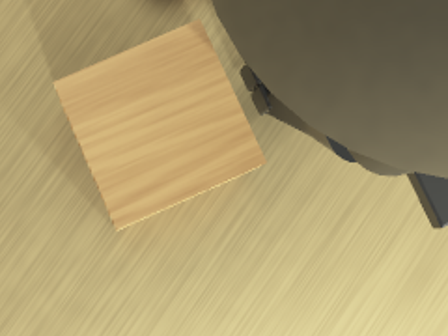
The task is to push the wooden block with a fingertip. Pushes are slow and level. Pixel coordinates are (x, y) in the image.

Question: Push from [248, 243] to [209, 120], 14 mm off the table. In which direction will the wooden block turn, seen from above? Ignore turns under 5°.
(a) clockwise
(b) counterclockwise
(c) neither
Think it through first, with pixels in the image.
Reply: In the image, it goes mostly up.
The center of mass is at [155, 131].
The push's line passes right of the center of mass.
Pushing up, right of the center of mass, turns it counterclockwise.
Answer: b
